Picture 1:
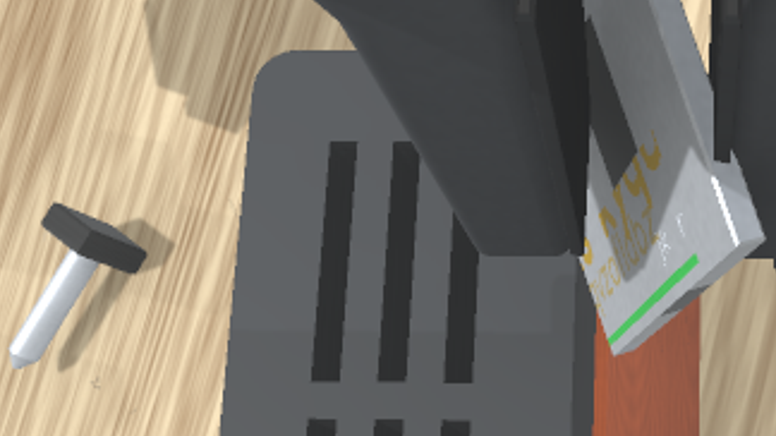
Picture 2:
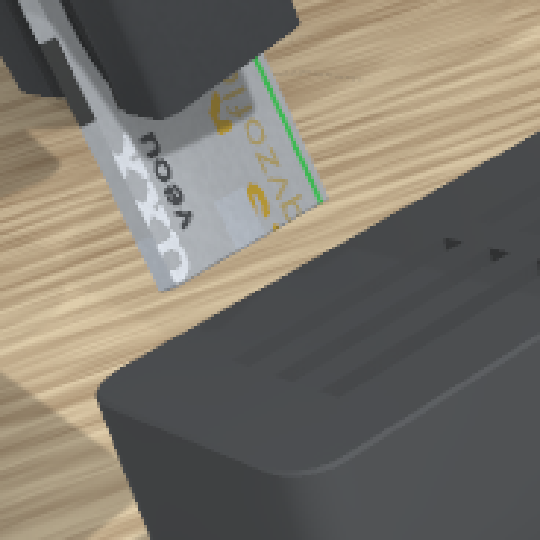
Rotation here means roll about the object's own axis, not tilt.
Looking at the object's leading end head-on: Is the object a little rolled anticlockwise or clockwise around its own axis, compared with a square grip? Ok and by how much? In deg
21° clockwise
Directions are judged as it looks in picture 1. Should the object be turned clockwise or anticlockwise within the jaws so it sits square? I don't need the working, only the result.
Clockwise
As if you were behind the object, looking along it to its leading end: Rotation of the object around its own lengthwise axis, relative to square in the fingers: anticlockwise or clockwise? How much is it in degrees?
21° anticlockwise
